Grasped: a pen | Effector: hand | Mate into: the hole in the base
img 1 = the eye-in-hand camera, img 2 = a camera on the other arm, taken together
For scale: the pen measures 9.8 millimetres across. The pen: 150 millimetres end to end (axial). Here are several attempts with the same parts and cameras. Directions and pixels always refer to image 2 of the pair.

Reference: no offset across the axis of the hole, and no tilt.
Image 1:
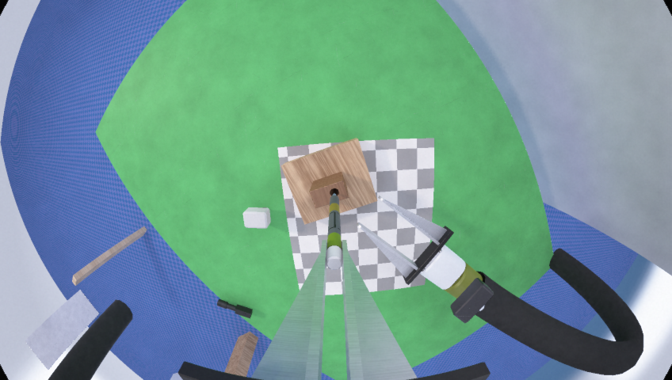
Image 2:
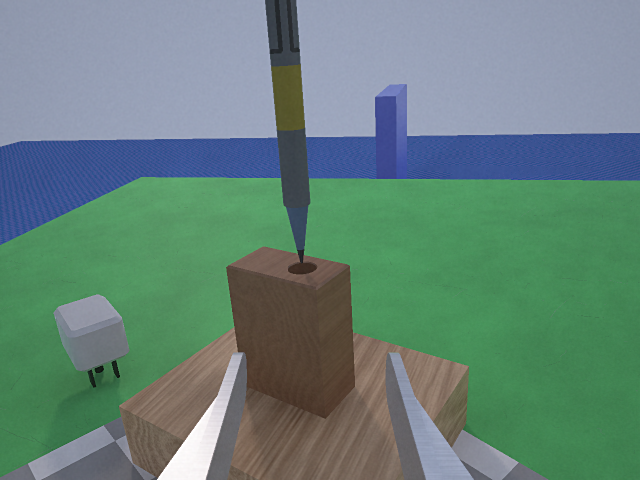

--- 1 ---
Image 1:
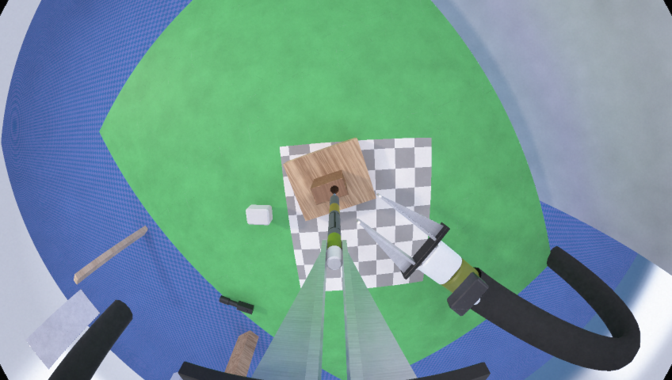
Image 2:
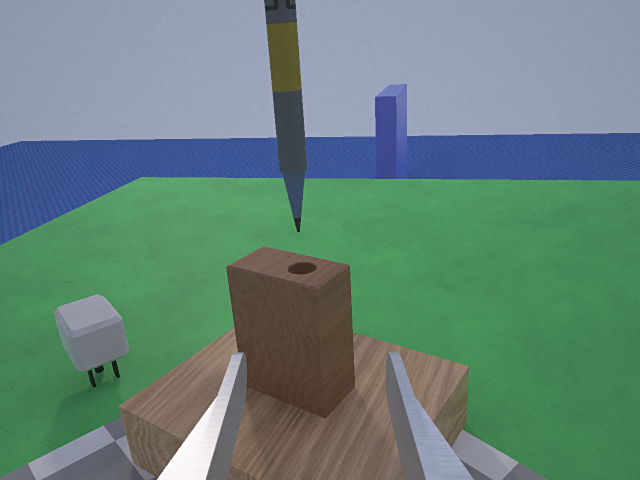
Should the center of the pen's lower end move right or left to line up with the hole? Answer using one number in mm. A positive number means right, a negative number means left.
0

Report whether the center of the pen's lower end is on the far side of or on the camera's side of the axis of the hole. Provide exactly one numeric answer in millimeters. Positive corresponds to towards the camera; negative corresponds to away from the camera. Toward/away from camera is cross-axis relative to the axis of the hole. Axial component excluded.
0
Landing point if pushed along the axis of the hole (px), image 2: (301, 268)

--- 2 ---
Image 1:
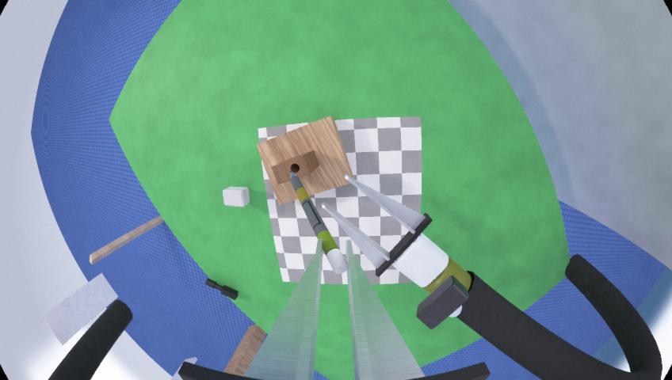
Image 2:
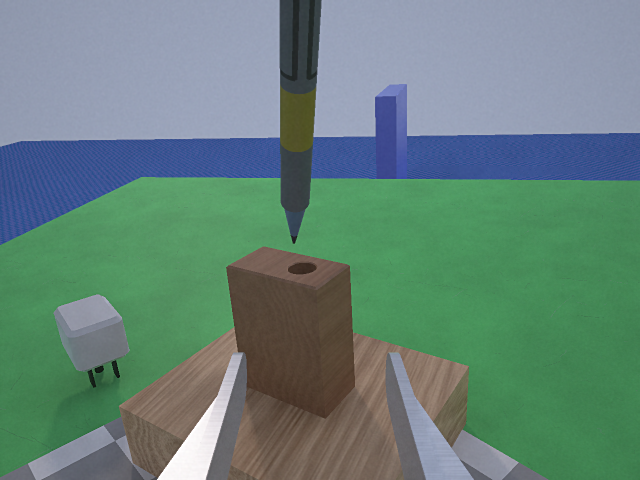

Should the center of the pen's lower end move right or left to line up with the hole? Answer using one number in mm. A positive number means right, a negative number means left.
2

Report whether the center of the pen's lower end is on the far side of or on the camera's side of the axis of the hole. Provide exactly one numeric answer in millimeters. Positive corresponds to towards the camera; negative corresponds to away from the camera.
-1
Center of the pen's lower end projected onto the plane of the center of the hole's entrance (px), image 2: (295, 266)

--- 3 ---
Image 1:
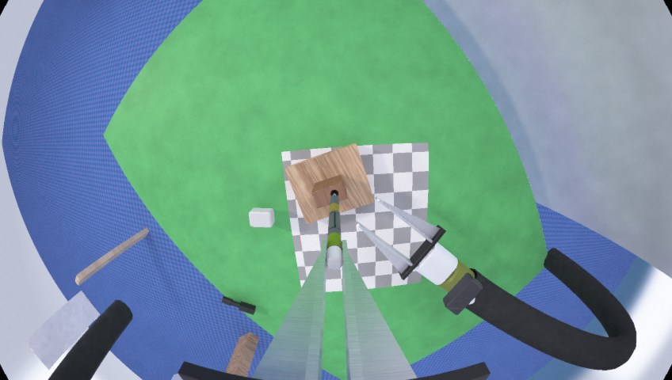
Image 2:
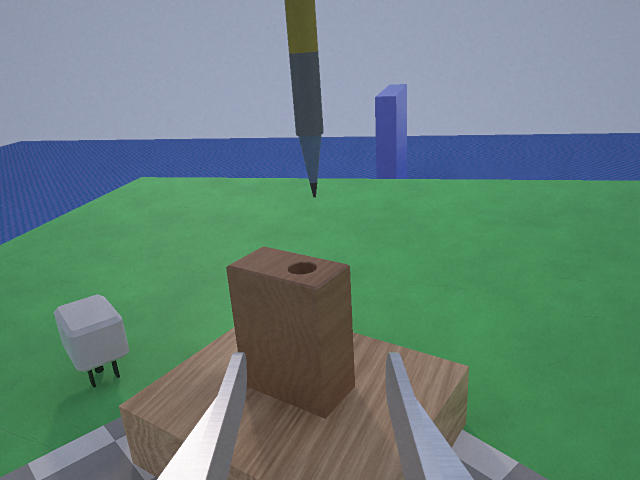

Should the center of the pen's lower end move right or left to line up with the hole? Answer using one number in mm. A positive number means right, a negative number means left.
-7

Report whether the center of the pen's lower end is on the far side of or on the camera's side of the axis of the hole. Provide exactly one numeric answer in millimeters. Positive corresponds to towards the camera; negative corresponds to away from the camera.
-5
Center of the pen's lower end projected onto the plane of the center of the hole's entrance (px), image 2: (318, 261)

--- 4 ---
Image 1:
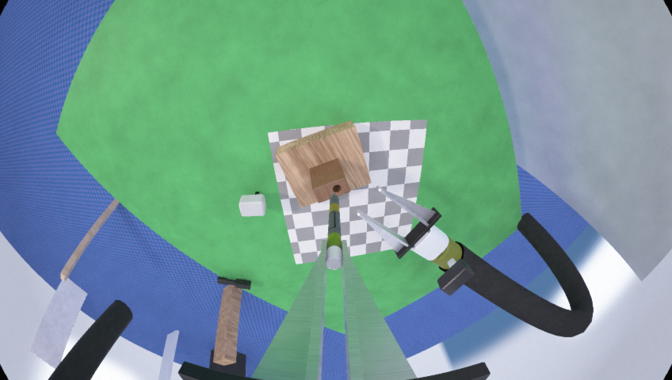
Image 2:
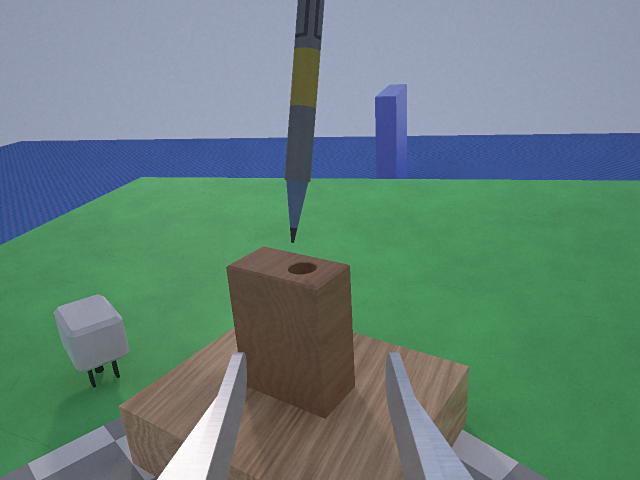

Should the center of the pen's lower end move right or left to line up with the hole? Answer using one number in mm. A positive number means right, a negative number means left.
3

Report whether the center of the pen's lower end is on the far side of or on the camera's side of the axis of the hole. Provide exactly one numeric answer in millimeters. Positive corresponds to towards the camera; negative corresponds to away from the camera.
-4
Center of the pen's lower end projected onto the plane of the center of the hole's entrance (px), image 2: (294, 264)

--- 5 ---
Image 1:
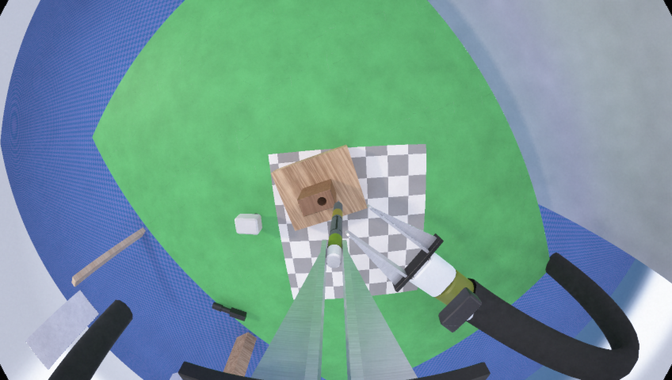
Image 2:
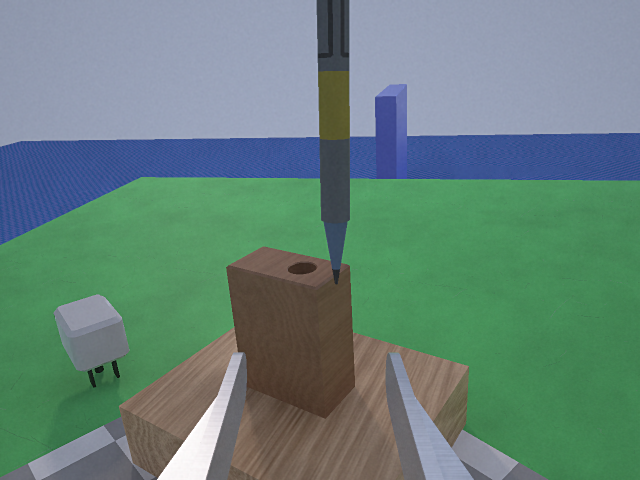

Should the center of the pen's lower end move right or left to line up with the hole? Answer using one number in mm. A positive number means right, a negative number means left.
-12

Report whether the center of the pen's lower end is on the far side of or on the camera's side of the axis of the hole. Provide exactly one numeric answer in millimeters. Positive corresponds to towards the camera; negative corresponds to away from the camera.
16
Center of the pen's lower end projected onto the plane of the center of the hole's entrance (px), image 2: (336, 284)
